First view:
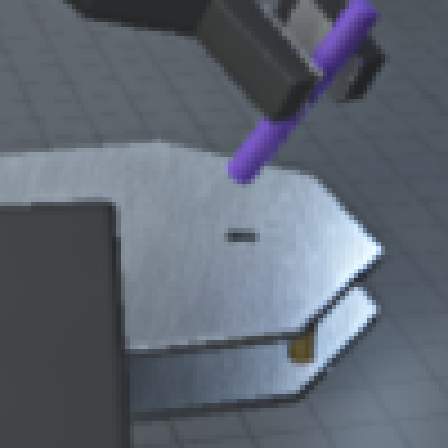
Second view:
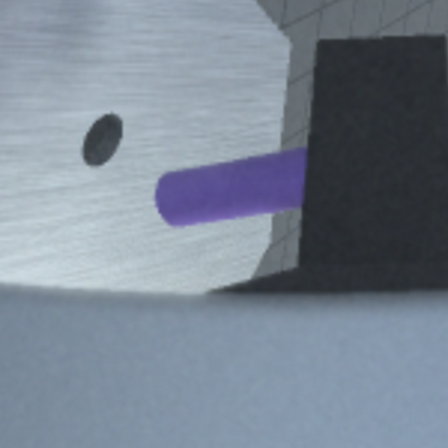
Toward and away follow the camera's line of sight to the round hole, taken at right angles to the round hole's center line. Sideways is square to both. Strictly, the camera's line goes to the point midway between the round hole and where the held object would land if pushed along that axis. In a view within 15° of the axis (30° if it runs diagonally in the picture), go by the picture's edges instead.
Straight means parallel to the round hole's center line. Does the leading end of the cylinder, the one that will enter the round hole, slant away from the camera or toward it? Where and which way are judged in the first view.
away
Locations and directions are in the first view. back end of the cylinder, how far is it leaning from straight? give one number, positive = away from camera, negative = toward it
-2°
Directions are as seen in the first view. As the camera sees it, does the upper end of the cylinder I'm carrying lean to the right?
Yes
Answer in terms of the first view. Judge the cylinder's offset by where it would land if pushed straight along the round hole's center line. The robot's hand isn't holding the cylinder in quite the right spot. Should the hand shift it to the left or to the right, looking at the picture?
It should shift it to the right.
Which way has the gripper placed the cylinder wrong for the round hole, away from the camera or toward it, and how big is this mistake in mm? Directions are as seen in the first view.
Away from the camera, 2 mm.
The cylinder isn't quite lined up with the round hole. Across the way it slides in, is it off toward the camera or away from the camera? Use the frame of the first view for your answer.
away
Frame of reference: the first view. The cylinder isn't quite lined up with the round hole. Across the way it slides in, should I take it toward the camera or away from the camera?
toward
